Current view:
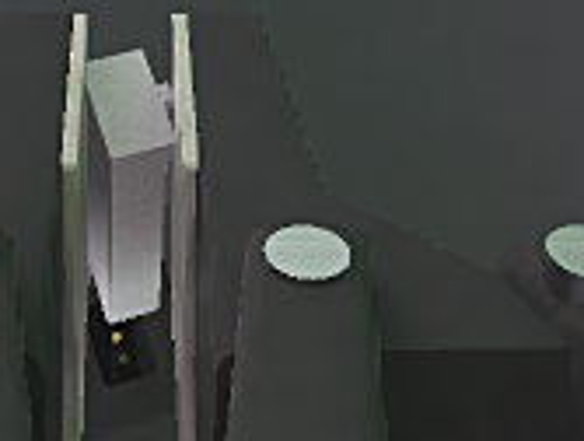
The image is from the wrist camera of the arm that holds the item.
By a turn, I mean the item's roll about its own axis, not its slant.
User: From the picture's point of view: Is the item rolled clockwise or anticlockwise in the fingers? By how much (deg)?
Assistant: anticlockwise, 17.4°
